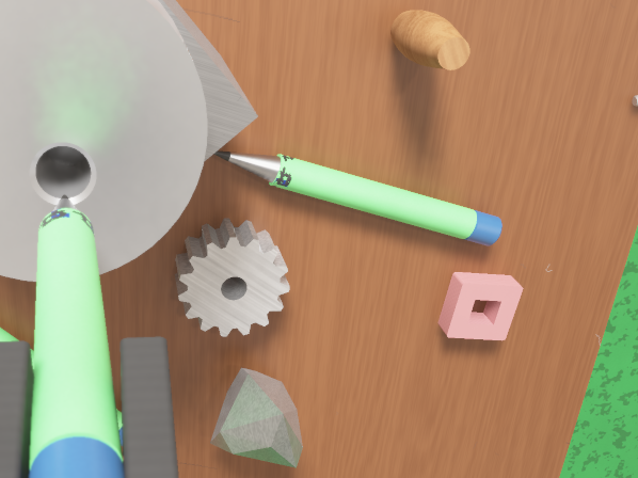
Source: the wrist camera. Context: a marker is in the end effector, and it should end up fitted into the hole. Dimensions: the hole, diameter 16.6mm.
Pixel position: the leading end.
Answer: [64, 197]
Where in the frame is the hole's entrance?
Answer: [63, 174]
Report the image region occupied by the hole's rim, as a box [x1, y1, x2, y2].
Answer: [35, 147, 90, 200]
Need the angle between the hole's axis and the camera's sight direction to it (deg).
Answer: 19.7
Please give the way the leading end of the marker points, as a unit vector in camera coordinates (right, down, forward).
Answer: [-0.10, -0.45, 0.89]
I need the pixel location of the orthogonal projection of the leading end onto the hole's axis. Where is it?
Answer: [62, 176]
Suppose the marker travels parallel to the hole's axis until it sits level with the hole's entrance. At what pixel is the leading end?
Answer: [64, 194]
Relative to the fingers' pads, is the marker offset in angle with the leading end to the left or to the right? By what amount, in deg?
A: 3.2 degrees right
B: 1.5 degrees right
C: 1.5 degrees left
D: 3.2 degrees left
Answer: D
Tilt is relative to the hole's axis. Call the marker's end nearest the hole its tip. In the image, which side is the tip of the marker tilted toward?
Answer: Left
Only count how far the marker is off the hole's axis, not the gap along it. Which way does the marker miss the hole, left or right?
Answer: right
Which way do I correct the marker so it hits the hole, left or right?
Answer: left
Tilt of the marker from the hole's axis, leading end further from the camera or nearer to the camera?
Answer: further
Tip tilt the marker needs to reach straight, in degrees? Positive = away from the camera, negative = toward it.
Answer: -2.3°
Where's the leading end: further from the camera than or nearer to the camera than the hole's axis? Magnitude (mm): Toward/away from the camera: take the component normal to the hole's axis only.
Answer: 6.3 mm further
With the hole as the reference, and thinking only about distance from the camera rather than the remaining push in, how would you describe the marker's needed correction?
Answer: Closer to the camera
